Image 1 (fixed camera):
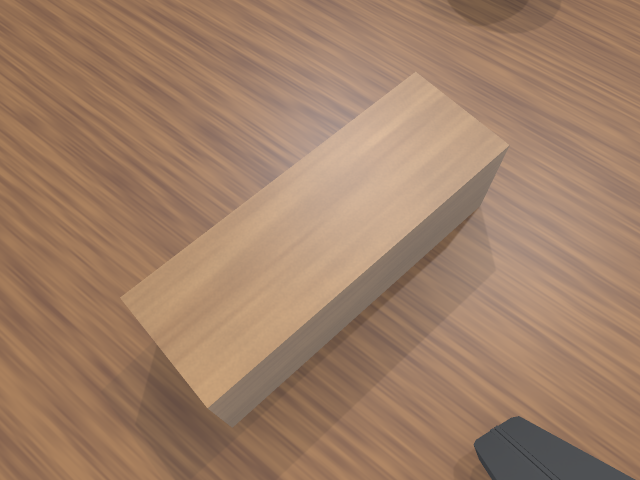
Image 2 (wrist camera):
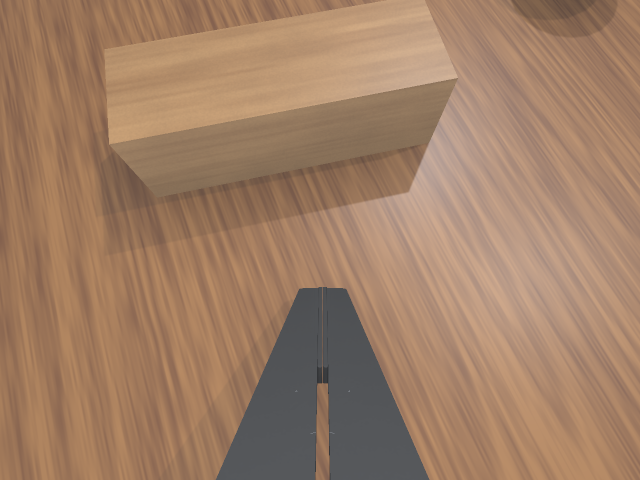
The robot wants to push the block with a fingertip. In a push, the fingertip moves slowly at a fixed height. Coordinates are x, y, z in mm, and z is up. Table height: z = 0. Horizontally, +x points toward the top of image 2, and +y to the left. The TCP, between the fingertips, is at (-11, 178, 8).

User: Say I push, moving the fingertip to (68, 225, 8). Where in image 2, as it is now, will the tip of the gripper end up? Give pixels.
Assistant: (212, 111)

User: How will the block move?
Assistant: It slides, and turns clockwise by about 30° (seen from above).
